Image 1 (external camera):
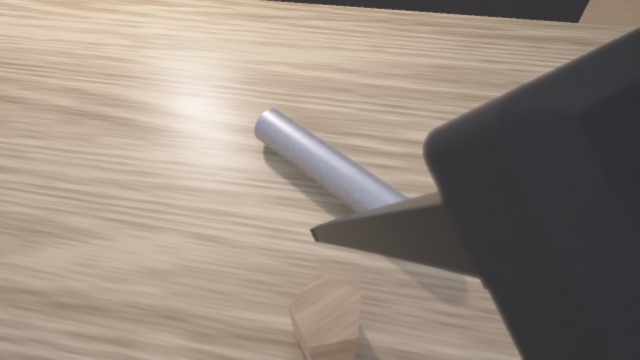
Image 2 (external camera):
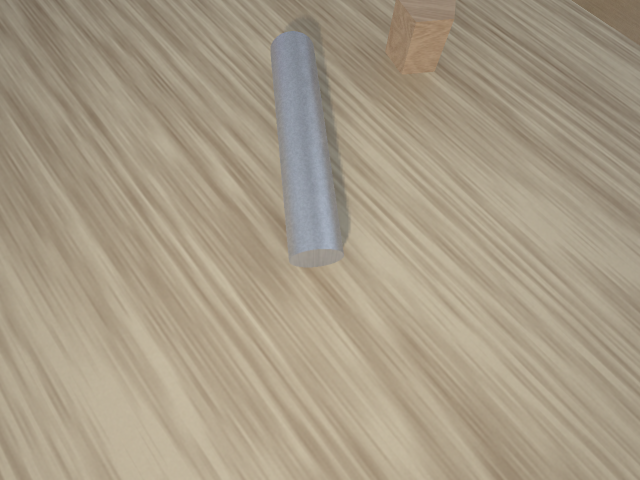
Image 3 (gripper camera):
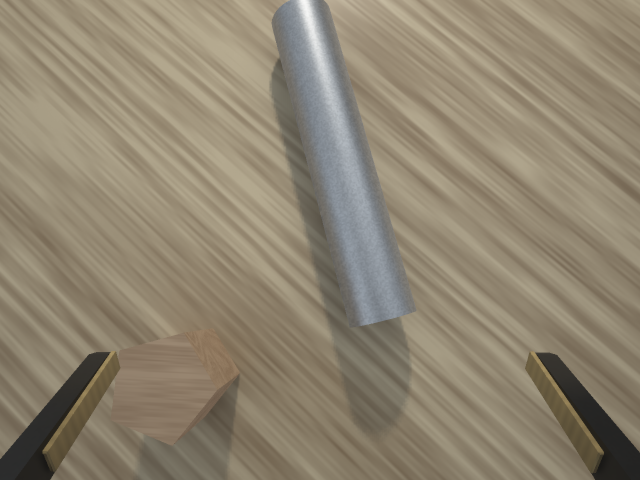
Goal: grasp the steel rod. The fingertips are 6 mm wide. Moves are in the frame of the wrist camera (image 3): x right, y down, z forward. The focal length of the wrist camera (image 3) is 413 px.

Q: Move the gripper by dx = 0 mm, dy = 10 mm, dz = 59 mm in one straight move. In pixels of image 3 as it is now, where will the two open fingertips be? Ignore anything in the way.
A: [190, 342] and [454, 342]

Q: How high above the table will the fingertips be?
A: 37 mm

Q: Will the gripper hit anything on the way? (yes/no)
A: yes

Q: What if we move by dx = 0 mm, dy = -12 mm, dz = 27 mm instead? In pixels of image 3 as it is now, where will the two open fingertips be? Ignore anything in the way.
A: [158, 300] and [485, 300]
